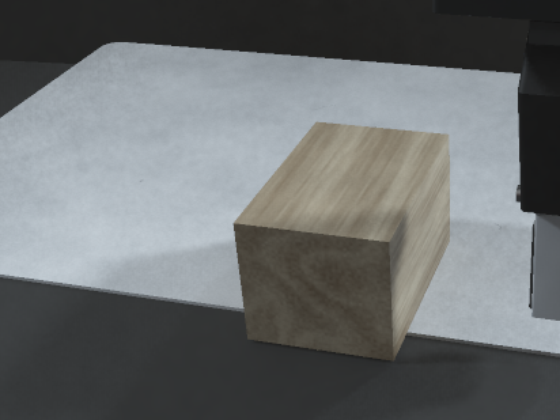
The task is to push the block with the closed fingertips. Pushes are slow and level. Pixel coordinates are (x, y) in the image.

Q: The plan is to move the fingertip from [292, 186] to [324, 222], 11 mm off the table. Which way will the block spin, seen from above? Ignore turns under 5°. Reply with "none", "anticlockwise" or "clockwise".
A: clockwise
